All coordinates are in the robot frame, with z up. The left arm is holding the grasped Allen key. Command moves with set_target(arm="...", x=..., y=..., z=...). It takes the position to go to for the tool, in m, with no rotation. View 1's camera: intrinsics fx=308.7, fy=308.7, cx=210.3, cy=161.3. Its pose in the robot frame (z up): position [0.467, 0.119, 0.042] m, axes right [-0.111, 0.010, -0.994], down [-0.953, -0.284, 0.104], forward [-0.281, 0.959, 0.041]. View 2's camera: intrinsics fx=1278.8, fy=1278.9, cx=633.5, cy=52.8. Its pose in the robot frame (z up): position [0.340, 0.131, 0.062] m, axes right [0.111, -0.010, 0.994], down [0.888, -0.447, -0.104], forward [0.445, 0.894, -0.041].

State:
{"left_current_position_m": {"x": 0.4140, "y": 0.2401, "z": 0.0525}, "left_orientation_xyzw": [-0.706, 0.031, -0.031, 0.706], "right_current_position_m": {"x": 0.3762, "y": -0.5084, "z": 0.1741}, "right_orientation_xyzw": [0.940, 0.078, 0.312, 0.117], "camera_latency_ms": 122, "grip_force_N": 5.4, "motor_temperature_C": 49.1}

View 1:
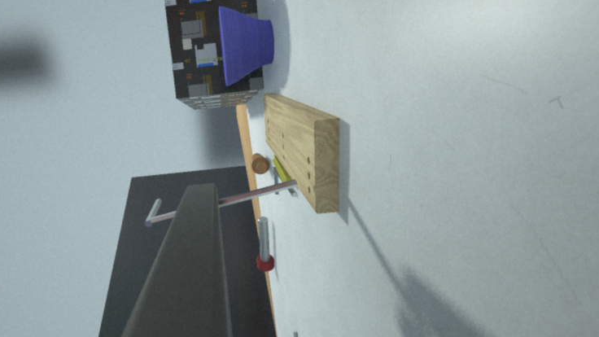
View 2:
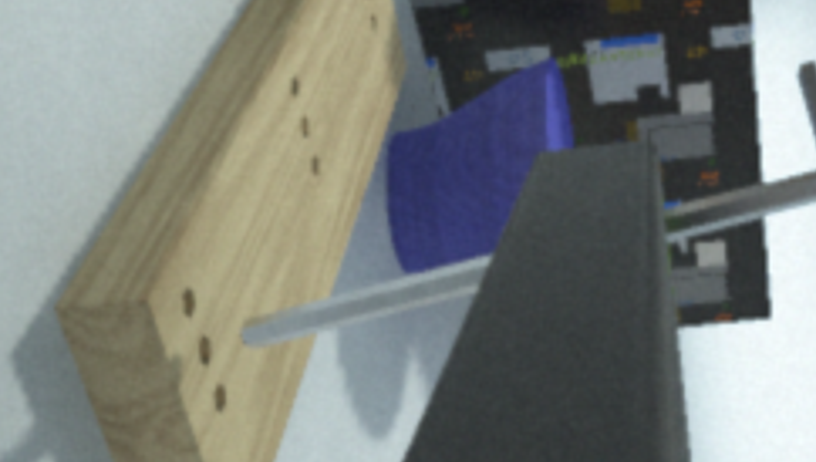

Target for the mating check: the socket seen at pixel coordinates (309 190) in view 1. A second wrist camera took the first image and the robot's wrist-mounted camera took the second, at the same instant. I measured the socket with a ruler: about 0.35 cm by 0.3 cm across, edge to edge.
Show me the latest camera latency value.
122 ms
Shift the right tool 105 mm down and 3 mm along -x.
set_target(arm="right", x=0.3732, y=-0.5084, z=0.0691)
